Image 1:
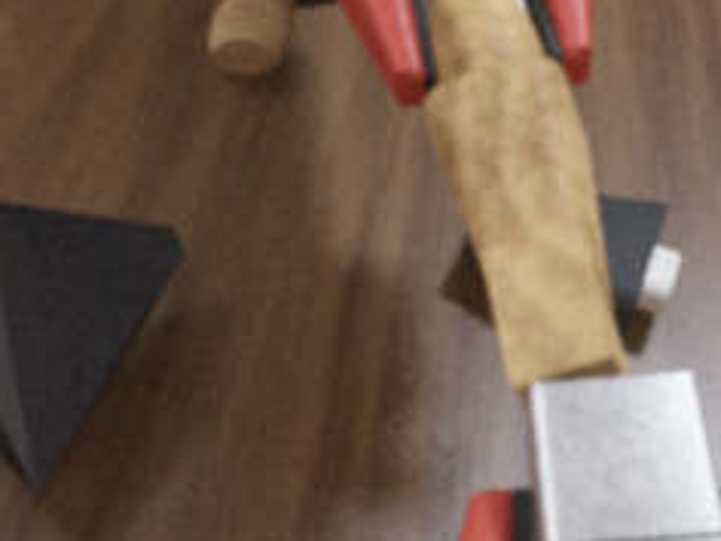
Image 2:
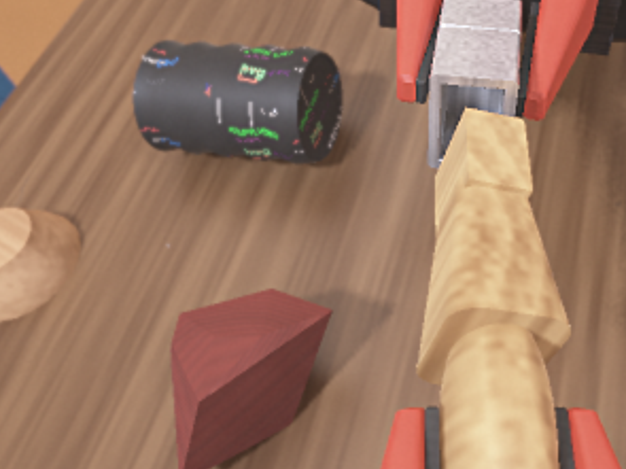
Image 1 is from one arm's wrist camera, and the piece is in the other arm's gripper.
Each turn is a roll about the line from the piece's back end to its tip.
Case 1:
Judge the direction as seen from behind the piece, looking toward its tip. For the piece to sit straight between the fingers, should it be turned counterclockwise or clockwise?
Counterclockwise
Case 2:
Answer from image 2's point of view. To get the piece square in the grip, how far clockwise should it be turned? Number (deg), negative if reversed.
-15
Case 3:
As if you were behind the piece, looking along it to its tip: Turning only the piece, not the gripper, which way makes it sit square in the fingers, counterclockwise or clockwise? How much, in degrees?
15° counterclockwise
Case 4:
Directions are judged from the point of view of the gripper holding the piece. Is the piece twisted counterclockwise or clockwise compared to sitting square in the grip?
Clockwise
